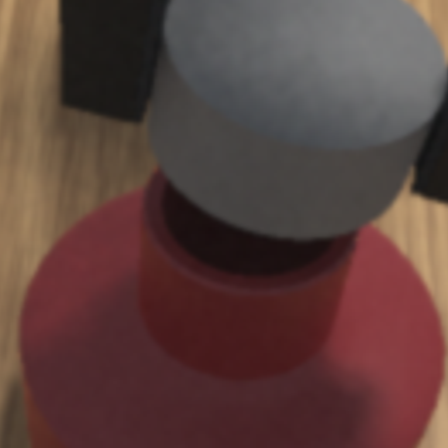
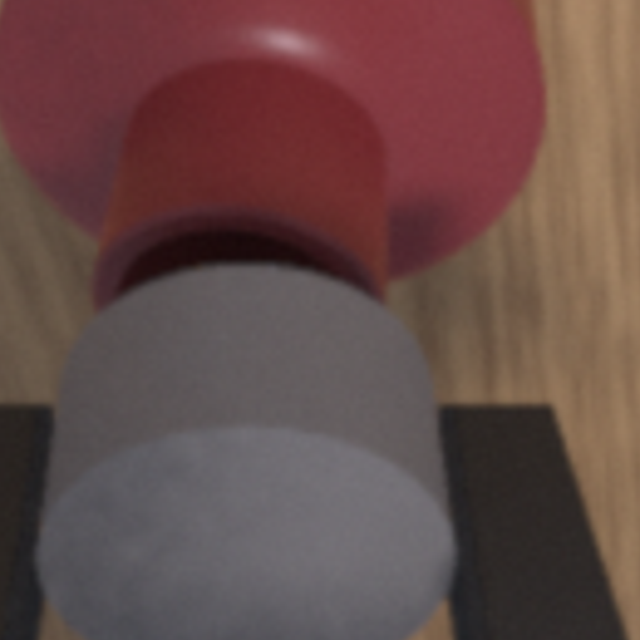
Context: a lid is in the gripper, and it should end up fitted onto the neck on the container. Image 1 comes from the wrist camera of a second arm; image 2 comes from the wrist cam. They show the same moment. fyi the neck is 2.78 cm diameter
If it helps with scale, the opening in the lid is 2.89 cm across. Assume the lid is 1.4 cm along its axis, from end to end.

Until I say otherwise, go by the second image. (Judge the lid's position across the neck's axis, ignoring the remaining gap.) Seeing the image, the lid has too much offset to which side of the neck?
The right

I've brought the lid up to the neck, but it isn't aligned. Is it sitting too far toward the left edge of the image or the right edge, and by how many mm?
The right edge, 1.6 mm

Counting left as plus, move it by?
1.6 mm

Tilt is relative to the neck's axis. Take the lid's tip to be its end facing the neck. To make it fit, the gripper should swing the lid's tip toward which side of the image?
Right

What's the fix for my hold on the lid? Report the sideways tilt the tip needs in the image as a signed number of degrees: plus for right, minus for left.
6°

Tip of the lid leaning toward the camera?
No

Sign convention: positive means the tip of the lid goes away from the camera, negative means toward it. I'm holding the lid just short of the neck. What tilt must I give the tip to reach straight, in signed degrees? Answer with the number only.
-3

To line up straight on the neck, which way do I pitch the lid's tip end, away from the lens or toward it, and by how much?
Toward the lens, 3°

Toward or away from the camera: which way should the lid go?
Away from the camera
